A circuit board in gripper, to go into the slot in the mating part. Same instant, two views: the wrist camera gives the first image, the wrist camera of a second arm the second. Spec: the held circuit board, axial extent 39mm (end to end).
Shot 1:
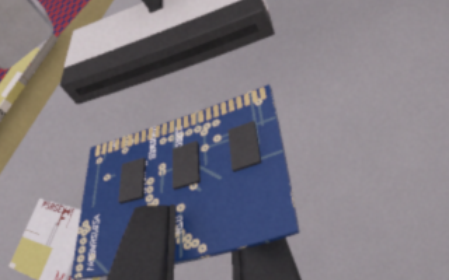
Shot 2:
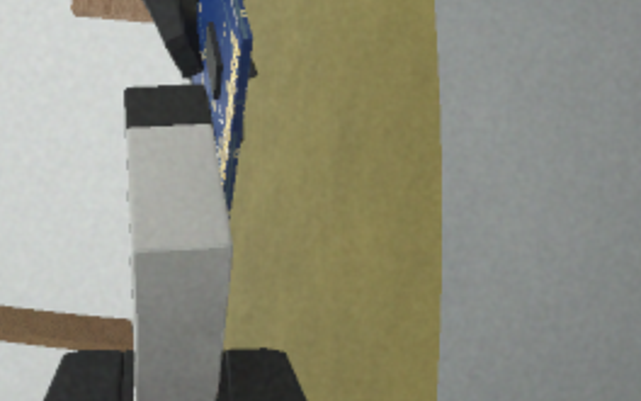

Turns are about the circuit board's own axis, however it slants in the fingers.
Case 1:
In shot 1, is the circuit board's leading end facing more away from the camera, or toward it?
Away

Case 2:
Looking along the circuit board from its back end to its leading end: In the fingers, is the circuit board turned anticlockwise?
Yes
